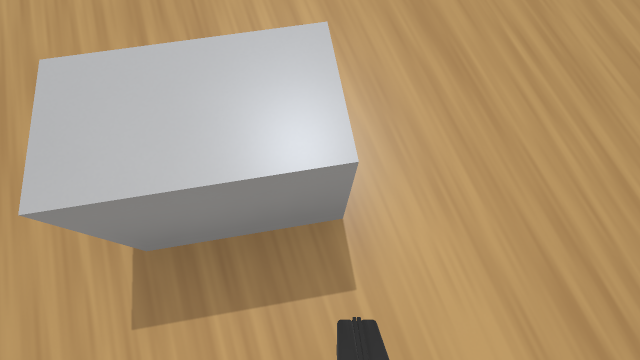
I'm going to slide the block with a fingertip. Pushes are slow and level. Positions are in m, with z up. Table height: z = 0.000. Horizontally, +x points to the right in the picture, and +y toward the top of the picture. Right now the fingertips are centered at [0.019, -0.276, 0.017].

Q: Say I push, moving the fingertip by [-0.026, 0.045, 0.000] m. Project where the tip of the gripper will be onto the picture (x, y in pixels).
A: [271, 178]

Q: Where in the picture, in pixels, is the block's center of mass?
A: [222, 155]

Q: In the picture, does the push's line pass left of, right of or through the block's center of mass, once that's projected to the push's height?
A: Right of it

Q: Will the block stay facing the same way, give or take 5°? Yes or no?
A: No
